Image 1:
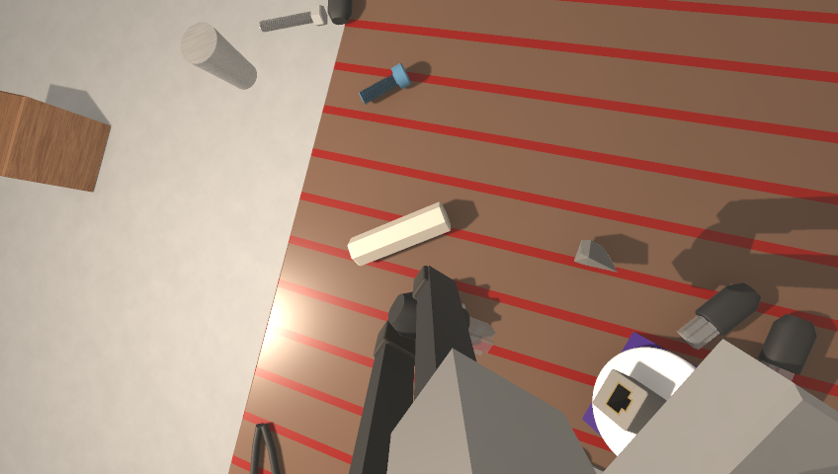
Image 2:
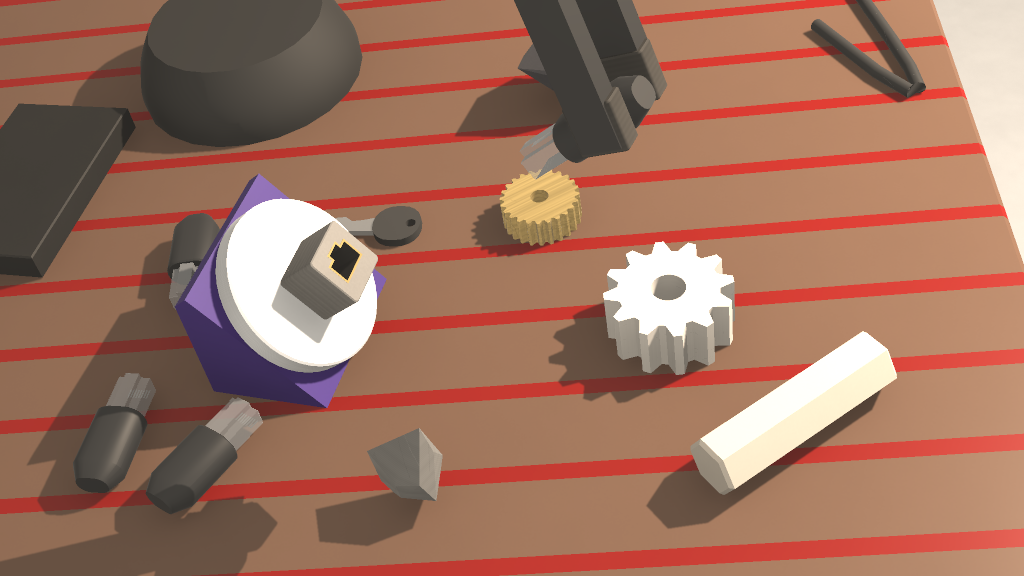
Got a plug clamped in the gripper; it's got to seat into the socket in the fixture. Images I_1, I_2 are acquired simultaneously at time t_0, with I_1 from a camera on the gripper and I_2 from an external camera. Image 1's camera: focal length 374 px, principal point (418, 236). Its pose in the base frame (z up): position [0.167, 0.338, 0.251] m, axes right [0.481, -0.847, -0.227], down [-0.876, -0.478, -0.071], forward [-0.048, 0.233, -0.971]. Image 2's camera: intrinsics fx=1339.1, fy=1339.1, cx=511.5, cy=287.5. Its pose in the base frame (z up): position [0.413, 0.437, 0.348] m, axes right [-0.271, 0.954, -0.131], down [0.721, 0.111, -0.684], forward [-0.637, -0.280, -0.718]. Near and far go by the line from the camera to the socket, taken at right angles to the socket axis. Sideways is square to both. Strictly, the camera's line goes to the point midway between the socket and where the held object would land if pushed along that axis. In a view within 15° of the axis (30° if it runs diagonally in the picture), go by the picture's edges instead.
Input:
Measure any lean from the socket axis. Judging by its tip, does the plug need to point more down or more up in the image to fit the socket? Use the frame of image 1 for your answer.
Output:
down

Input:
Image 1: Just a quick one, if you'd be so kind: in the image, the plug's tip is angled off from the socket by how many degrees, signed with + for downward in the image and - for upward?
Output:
-2.5°

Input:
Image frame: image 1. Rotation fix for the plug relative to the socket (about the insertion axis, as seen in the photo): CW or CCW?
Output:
CCW

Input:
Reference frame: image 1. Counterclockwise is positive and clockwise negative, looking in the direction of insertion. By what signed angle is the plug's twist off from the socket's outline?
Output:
-9.4°

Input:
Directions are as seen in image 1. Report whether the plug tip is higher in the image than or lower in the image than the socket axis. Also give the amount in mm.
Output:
1.6 mm higher

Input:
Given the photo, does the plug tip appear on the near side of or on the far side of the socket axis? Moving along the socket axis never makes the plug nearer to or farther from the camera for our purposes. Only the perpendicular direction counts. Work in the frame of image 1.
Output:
far side

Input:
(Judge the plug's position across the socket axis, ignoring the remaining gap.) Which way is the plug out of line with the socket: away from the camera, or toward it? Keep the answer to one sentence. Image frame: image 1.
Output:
It is out of line away from the camera.

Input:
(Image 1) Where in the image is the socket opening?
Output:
(618, 398)

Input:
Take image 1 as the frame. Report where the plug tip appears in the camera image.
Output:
(485, 339)

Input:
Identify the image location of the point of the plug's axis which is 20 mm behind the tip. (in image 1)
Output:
(446, 326)

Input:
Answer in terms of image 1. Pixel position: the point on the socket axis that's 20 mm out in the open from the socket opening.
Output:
(594, 388)

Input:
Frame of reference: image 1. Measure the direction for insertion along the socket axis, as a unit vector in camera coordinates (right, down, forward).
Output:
[0.80, 0.42, 0.42]

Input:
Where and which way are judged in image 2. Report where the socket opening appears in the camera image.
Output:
(345, 260)

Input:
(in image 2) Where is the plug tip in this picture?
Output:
(534, 161)

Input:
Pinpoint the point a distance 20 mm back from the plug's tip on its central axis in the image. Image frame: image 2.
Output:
(582, 130)

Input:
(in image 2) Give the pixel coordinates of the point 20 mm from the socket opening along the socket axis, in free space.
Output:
(381, 239)

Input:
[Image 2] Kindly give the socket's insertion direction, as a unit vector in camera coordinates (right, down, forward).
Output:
[-0.66, 0.34, 0.67]

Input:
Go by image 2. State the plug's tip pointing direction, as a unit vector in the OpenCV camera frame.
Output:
[-0.67, 0.37, 0.64]

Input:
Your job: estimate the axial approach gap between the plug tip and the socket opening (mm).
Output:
90.2

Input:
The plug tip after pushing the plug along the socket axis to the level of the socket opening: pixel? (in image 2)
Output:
(353, 269)

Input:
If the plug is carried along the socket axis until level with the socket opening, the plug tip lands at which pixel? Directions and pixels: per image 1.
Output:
(612, 392)

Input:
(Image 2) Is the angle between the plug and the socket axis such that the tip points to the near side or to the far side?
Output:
near side

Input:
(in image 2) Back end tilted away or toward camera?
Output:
away
